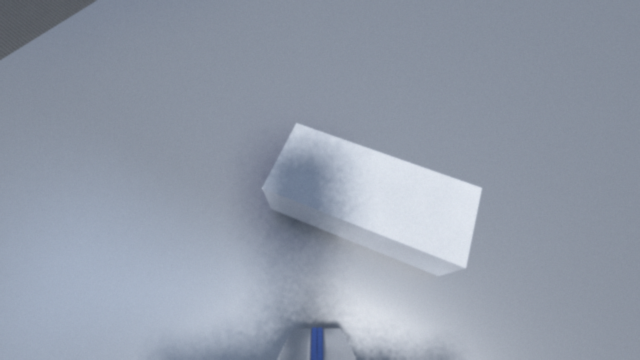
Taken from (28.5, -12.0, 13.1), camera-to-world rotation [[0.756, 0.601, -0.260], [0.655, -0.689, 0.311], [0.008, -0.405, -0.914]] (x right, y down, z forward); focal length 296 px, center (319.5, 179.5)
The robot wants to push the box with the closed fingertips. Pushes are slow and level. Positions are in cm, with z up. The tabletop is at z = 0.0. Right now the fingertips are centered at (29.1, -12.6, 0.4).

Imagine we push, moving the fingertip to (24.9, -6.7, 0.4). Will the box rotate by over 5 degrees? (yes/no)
yes

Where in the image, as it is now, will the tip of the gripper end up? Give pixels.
(332, 166)

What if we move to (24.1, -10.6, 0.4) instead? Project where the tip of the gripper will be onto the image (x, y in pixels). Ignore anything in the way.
(261, 213)

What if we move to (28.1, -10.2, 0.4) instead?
(338, 266)

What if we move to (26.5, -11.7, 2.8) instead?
(278, 261)
